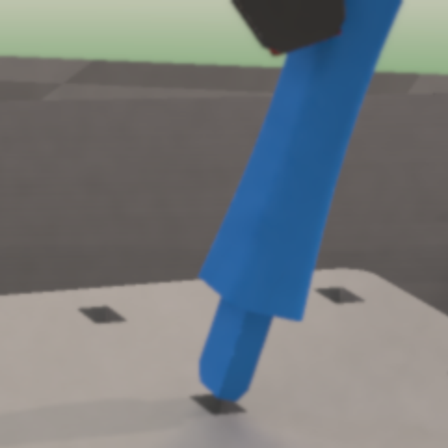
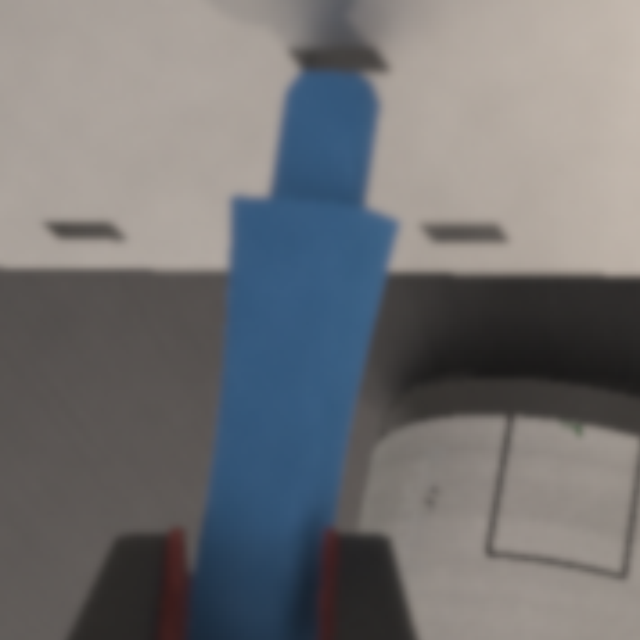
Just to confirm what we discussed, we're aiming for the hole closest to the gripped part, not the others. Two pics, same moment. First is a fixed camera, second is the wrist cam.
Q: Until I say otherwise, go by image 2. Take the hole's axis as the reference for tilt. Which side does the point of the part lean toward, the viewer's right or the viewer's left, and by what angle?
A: The viewer's left, 4°
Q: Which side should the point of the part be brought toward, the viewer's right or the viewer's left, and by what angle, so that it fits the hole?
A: The viewer's right, 4°
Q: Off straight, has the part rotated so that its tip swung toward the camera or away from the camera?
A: Toward the camera
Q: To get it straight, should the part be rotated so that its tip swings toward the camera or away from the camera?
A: Away from the camera
